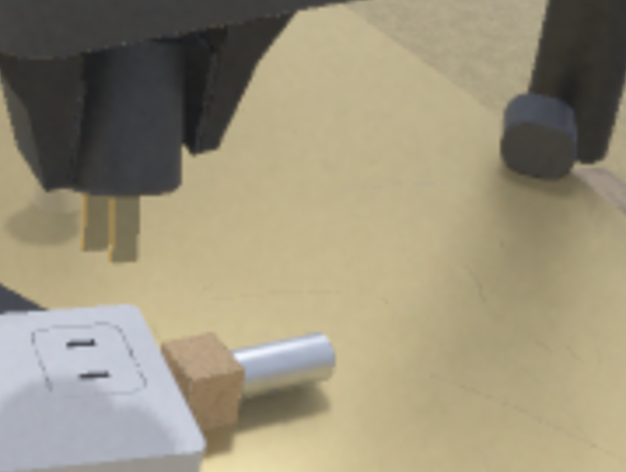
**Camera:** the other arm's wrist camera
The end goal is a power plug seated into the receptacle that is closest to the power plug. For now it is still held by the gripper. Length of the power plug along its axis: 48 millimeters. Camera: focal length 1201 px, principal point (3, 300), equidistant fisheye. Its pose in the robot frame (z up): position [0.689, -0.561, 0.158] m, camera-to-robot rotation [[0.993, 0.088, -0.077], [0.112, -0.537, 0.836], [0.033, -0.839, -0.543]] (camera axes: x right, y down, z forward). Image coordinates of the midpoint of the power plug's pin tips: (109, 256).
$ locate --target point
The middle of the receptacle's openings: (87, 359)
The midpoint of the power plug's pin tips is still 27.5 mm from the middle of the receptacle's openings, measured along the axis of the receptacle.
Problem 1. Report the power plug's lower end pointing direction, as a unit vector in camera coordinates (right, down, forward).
[-0.01, 0.97, 0.25]

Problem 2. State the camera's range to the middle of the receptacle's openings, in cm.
27.6 cm

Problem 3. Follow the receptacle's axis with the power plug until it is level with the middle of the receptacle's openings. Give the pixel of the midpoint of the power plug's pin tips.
(99, 359)

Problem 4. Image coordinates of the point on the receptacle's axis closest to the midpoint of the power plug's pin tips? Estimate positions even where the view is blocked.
(96, 256)

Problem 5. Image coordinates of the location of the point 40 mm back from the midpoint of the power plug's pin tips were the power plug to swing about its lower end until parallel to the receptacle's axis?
(123, 86)

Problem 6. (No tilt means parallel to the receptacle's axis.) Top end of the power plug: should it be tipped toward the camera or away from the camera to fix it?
toward

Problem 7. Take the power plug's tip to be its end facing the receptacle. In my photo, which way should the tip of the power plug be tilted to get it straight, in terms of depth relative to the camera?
Away from the camera

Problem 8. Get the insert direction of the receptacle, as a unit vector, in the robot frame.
[0.00, 0.00, -1.00]

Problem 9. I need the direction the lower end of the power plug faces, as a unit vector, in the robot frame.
[0.06, -0.32, -0.95]

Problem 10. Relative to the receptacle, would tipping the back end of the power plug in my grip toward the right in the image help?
Yes

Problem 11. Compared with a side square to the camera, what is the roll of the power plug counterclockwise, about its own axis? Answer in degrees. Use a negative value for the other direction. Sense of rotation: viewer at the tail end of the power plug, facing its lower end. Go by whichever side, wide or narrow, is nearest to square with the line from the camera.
30

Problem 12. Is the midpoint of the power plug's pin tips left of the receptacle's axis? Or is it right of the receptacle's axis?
Right

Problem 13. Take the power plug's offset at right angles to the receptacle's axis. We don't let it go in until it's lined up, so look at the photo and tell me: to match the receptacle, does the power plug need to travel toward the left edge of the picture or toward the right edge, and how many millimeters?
Toward the left edge, 3 mm

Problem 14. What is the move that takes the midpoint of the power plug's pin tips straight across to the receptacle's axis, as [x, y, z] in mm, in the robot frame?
[-2.8, -0.4, 0.0]

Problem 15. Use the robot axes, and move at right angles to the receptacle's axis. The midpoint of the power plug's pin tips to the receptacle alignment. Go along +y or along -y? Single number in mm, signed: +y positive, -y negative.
0

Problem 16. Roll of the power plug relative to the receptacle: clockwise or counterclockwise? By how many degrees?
Counterclockwise, 13°
